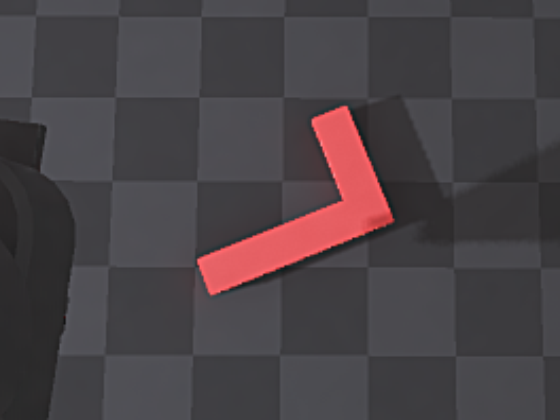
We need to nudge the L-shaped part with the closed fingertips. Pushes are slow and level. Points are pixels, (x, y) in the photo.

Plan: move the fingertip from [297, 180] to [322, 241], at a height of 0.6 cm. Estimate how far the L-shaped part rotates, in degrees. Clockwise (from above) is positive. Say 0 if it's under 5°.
0
